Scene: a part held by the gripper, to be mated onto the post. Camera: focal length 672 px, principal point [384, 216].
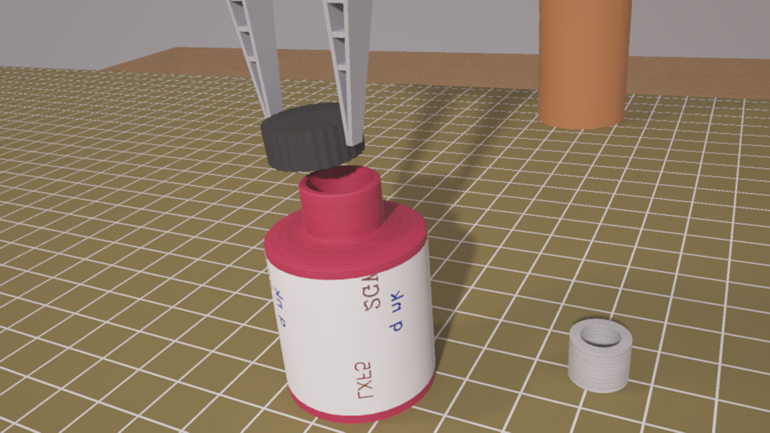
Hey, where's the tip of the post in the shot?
[339, 179]

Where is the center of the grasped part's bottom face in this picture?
[316, 153]

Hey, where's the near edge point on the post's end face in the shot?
[341, 194]

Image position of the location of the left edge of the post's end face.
[299, 183]

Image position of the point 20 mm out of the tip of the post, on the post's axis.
[333, 125]

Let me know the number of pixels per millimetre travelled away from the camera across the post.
1.0

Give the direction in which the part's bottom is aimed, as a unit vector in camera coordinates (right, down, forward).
[0.14, 0.90, 0.42]

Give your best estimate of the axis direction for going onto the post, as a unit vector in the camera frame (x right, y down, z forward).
[0.08, 0.90, 0.42]

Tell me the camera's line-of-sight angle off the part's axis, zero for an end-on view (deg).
71

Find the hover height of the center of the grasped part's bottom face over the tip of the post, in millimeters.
6

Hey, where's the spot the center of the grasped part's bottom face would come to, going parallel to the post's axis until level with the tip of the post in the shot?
[318, 169]

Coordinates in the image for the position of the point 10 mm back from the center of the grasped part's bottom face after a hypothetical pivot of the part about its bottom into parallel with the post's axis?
[313, 127]

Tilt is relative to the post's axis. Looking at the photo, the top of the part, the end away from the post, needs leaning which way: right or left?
right

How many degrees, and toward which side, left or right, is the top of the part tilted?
3 degrees, left

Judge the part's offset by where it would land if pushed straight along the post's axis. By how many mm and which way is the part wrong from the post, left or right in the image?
7 mm left

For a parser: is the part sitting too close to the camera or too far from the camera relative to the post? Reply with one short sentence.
It is too far from the camera.

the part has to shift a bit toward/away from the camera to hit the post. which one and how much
toward, 12 mm
